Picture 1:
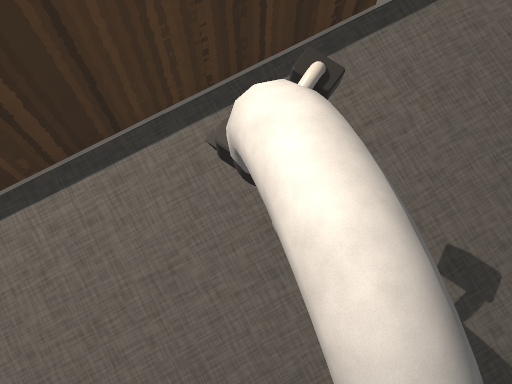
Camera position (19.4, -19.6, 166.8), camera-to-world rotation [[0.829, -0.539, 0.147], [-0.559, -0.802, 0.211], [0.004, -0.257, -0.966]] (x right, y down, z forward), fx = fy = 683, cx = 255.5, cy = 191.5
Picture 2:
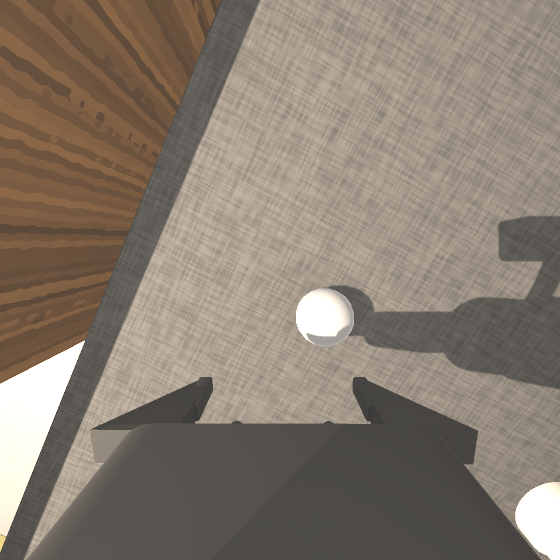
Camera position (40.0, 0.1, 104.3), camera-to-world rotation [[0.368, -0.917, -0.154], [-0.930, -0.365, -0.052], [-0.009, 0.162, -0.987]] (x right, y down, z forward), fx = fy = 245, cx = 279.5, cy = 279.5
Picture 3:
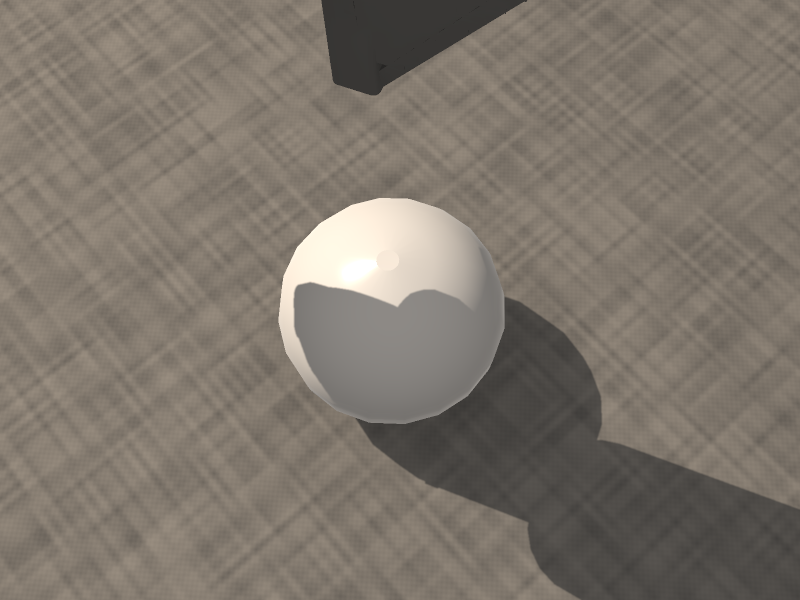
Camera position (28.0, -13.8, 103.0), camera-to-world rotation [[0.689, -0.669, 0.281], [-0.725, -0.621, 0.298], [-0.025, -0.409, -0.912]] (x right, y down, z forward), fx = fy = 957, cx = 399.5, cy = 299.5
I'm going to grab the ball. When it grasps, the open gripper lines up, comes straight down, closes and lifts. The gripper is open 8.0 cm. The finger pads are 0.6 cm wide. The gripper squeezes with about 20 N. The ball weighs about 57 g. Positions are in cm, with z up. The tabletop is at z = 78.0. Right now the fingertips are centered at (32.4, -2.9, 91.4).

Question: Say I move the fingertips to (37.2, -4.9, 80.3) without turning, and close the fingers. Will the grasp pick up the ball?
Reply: No
